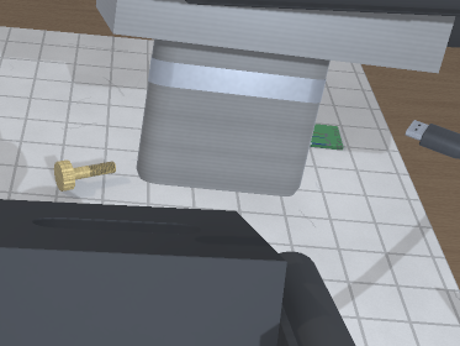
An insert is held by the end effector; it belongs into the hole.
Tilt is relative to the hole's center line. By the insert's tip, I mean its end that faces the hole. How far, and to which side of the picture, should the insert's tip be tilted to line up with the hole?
5° to the right
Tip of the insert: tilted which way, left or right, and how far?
5° to the left
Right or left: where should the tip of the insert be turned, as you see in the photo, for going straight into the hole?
right
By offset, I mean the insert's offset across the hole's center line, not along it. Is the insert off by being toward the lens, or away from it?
Toward the lens, 9.6 mm.
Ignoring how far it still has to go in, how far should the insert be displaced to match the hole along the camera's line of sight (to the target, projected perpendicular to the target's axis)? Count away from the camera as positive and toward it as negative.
+9.6 mm
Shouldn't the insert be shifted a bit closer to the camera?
No
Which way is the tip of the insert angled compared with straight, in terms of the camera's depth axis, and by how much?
Away from the camera, 9°
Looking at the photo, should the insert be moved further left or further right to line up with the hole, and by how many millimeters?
Further left, 16.4 mm
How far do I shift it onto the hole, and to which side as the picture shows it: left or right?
16.4 mm to the left
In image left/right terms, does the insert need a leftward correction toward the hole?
Yes
